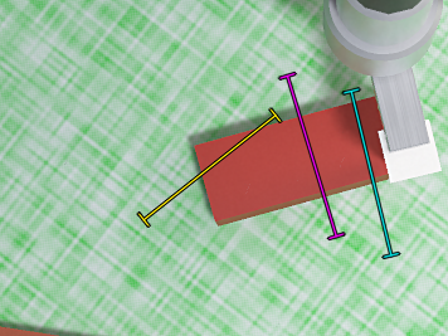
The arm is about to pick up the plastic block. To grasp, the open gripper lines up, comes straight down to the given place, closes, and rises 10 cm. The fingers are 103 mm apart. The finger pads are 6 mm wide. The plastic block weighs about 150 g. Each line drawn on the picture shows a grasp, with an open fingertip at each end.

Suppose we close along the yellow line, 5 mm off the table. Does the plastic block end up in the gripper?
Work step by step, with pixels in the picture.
Open fingertips: (143, 219) and (275, 115)
Way in: clear.
The fingers overlap it by 23 mm from their tips.
They meet a corner or a slope.
That's too steep for friction to hold.
Answer: No.
